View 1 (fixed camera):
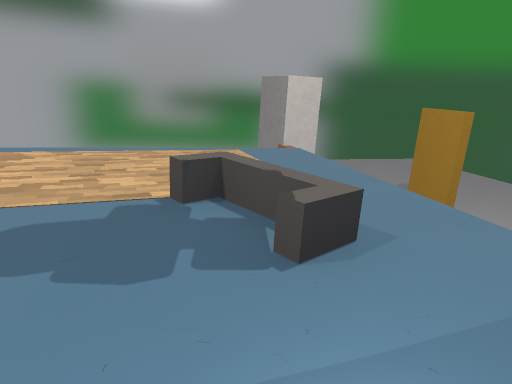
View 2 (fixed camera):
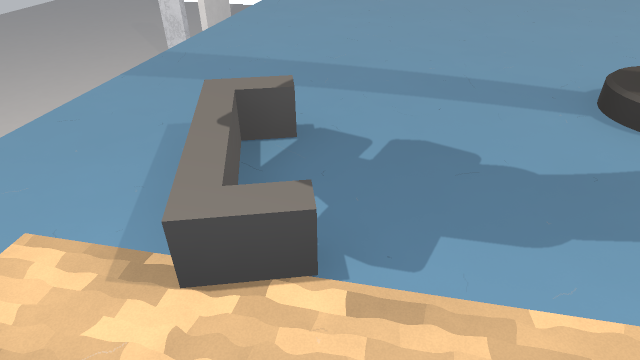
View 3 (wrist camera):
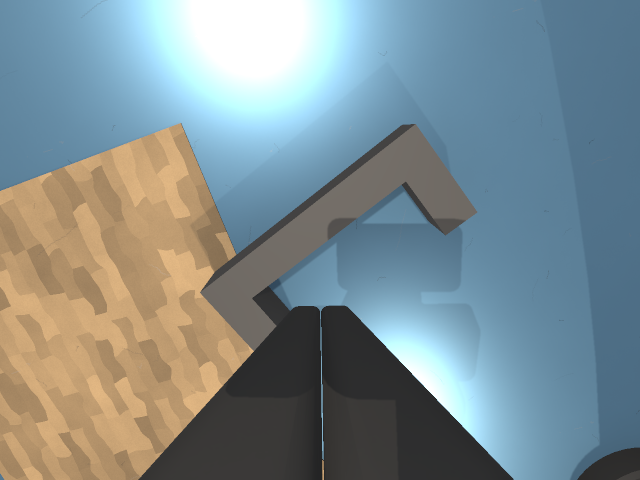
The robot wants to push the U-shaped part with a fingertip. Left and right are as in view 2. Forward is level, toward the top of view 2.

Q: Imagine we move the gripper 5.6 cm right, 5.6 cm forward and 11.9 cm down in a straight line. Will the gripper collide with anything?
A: No.
